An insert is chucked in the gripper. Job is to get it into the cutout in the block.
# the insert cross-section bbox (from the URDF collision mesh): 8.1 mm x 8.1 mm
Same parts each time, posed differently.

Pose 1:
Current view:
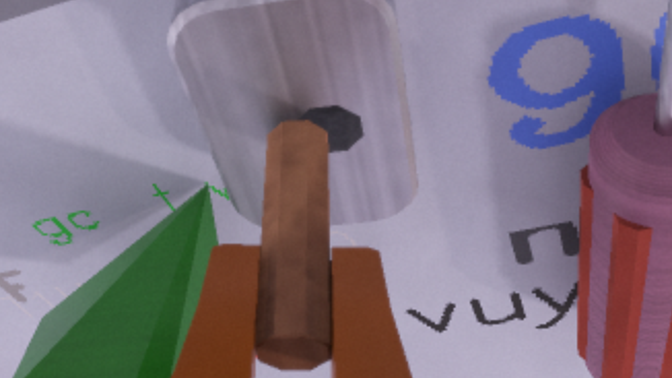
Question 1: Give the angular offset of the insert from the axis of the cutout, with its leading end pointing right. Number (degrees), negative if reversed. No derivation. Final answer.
0
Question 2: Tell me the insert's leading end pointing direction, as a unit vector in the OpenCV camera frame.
[0.02, -0.73, 0.69]

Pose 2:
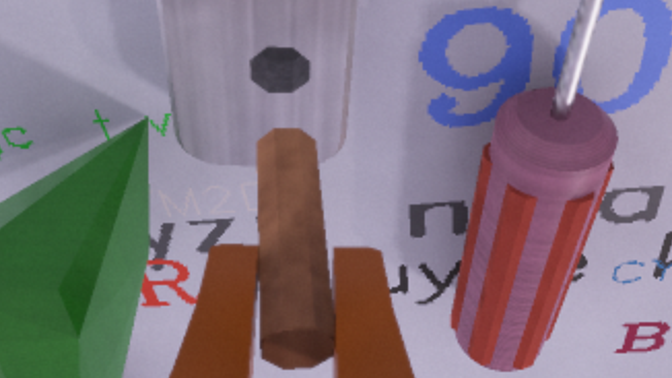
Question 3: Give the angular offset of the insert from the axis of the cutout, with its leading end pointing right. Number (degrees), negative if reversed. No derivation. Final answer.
-4
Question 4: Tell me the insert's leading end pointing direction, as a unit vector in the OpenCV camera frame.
[-0.05, -0.66, 0.75]

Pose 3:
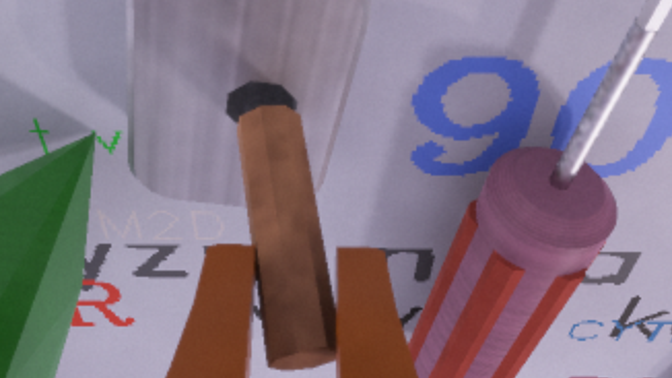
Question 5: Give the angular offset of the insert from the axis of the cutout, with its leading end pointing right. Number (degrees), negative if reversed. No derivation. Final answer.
-11
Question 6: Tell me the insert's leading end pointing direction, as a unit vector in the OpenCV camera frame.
[-0.15, -0.85, 0.51]

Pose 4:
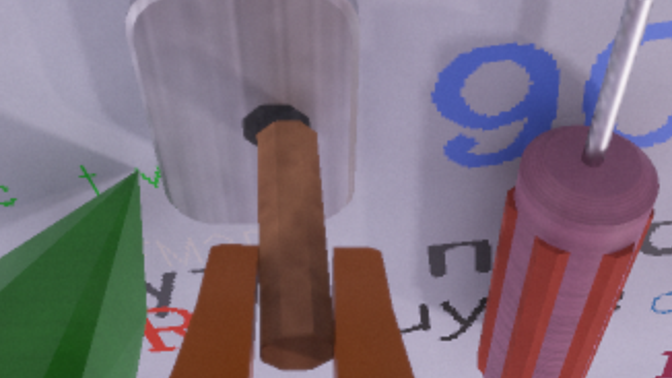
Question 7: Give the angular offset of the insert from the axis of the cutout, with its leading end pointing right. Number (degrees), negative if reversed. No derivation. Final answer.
-3
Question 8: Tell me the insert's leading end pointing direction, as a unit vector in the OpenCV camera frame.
[-0.04, -0.72, 0.69]

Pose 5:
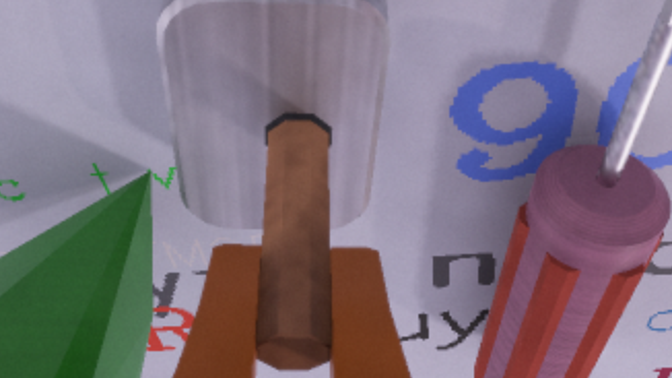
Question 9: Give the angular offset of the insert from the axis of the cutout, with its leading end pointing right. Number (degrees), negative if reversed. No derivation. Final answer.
0
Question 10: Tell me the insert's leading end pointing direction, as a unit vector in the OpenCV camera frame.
[0.02, -0.73, 0.69]

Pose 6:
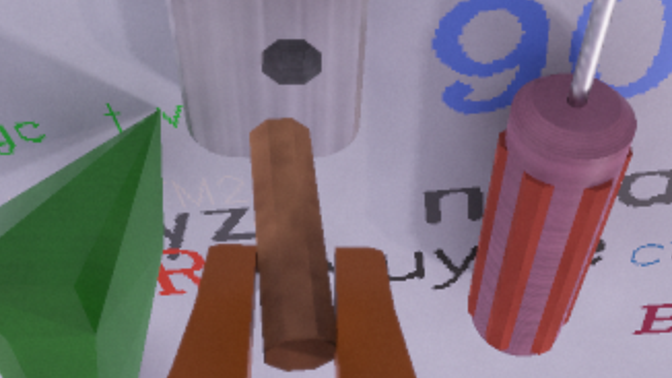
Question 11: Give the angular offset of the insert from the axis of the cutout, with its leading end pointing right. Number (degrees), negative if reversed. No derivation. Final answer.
-6
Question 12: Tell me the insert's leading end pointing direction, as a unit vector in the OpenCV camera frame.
[-0.08, -0.74, 0.66]

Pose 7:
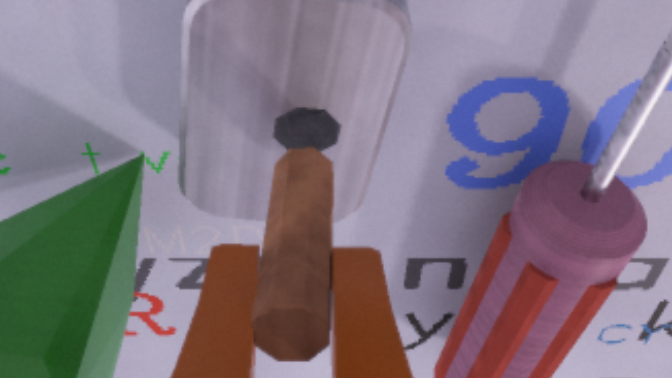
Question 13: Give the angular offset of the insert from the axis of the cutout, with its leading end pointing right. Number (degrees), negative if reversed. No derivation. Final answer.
+2
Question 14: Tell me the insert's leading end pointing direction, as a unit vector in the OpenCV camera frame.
[0.06, -0.50, 0.87]
